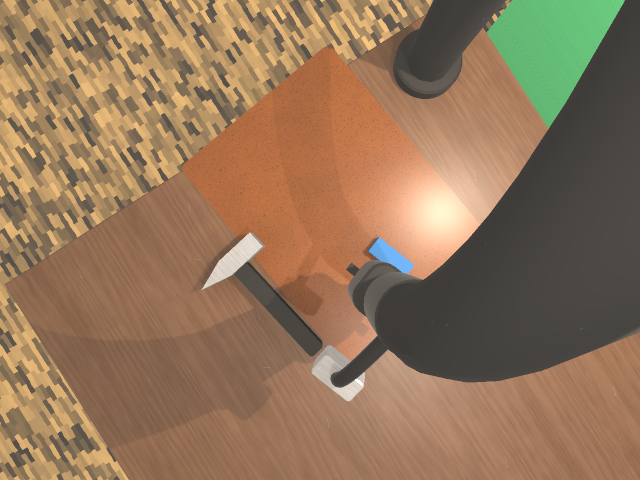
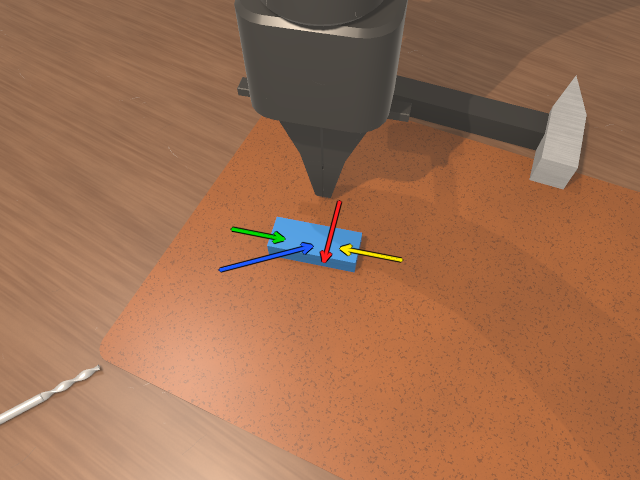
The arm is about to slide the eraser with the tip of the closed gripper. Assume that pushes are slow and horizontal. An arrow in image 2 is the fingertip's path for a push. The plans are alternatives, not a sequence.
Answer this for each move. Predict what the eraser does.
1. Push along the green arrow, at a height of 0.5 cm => It slides along with almost no turn.
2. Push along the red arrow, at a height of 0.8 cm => It slides, and turns clockwise by about 35° (seen from above).
